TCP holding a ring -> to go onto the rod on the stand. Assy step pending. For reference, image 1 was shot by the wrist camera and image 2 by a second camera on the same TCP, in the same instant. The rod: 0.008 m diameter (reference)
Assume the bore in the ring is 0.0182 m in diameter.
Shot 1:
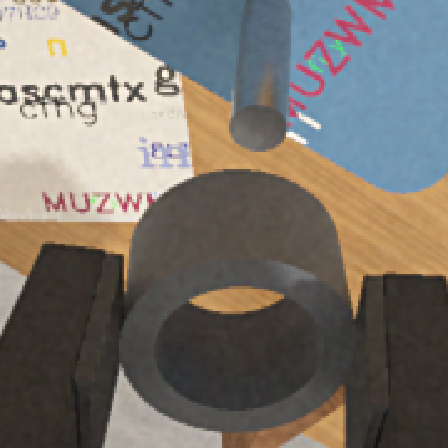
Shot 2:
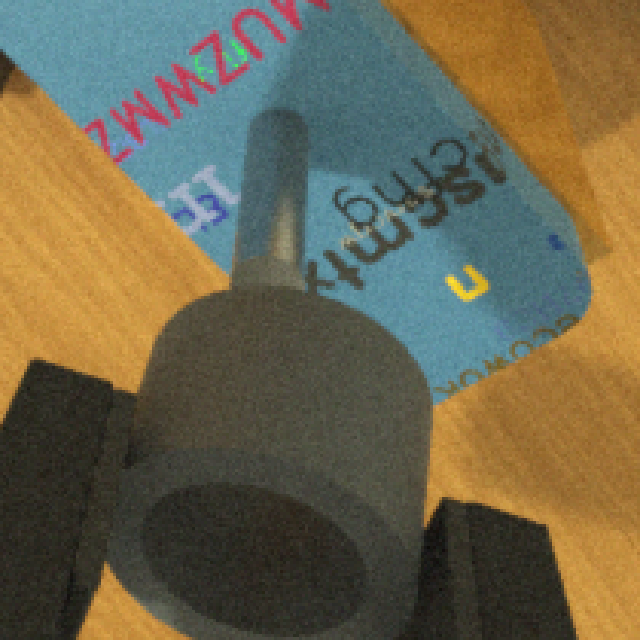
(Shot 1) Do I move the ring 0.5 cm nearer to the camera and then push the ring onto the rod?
Not yet. Swing the ring's tail end 5 deg to the left and 8 deg further from the camera, pivoting on its leading end. Then make that move, and guide it straight on.
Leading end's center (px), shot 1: [234, 256]
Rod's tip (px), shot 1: [258, 128]
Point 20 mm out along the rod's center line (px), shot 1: [249, 227]
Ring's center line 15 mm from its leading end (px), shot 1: [238, 335]
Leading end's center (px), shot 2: [288, 391]
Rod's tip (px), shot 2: [266, 286]
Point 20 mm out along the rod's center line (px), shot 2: [256, 421]
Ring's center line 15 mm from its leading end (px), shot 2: [258, 531]
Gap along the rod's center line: 2.0 cm
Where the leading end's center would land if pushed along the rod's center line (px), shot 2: [294, 256]
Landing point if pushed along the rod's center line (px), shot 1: [245, 155]

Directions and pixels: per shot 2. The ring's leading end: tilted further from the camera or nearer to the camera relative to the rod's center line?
Nearer

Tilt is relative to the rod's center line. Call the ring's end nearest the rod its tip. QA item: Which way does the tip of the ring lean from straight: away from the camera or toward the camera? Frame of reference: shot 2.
The tip leans 6° toward the camera.
